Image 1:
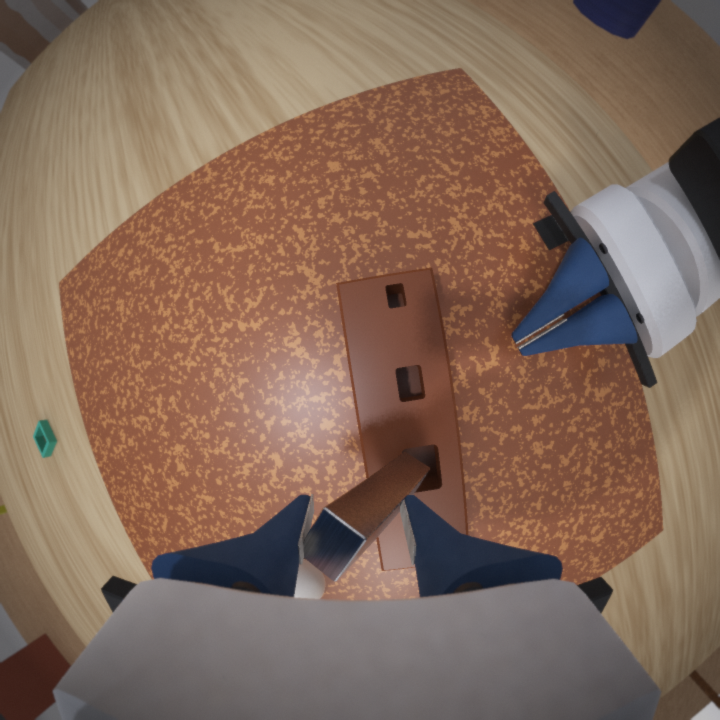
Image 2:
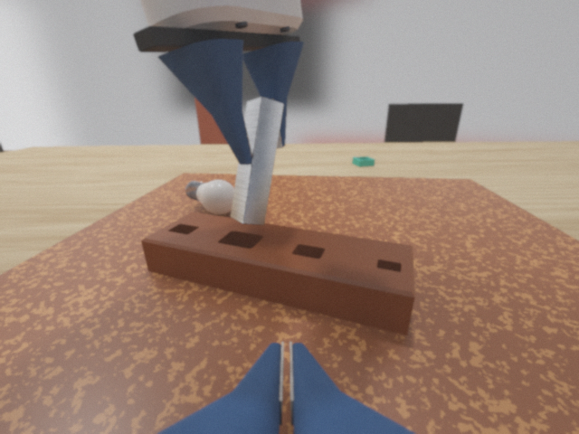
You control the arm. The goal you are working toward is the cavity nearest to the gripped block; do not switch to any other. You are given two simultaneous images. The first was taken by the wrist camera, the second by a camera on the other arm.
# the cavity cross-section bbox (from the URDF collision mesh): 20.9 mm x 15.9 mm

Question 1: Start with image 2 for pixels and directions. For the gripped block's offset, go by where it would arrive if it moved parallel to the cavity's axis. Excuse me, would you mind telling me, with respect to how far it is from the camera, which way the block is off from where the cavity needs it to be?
Too far from the camera
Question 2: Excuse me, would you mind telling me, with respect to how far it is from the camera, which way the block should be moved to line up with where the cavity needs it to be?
Nearer the camera
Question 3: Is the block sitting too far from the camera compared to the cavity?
Yes
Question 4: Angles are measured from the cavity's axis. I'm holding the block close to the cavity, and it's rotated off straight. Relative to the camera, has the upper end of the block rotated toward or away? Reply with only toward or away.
away
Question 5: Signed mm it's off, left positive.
-3.9 mm
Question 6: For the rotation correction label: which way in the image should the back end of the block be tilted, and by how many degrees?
Left, 13°
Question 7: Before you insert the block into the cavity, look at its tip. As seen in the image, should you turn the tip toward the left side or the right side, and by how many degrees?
The right side, 13 degrees
